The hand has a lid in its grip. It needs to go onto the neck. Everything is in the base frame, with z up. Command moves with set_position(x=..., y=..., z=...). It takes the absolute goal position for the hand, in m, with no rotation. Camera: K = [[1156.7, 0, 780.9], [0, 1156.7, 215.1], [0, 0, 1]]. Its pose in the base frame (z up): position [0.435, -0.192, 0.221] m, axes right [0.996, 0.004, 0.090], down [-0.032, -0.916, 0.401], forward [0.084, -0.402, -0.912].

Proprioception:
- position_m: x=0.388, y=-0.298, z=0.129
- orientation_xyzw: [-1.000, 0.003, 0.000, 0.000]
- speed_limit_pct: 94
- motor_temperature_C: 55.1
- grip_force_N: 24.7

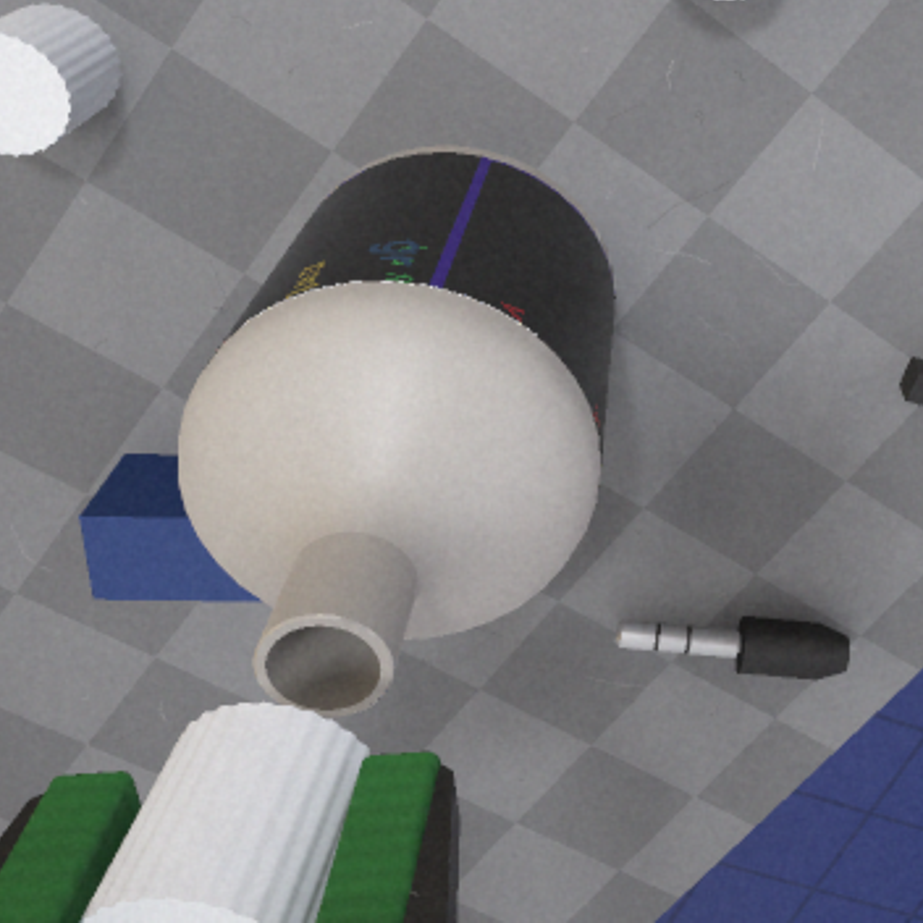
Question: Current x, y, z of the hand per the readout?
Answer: x=0.388, y=-0.298, z=0.129
